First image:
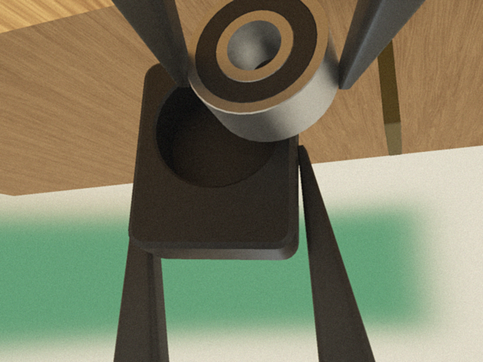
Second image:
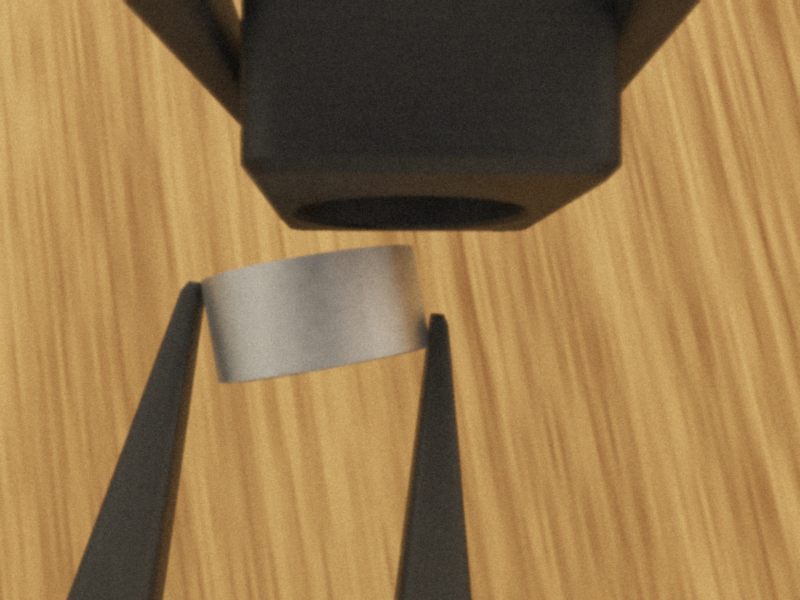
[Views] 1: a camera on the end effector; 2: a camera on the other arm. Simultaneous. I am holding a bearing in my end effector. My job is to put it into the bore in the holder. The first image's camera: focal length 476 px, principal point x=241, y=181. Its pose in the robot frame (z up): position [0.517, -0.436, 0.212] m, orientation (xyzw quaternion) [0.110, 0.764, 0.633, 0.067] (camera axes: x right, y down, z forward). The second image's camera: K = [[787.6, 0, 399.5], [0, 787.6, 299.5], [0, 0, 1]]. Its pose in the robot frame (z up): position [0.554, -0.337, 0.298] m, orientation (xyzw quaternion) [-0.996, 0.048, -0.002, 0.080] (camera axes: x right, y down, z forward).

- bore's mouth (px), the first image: x=216, y=124
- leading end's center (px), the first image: x=272, y=80
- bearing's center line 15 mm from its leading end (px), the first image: x=257, y=52
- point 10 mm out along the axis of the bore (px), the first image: x=208, y=110
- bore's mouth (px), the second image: x=410, y=215
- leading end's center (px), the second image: x=308, y=264
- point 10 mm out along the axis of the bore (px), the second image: x=411, y=273
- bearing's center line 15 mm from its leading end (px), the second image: x=322, y=345
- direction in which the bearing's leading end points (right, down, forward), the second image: [-0.17, -0.99, 0.02]
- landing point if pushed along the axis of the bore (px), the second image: x=308, y=222
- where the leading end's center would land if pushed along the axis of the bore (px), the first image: x=275, y=92
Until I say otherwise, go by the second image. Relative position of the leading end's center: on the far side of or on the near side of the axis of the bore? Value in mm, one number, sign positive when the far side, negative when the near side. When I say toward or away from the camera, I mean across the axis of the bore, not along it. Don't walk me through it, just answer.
10.0
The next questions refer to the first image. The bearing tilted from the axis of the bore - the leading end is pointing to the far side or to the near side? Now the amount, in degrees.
near side, 4°
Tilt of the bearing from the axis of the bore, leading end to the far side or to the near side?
near side
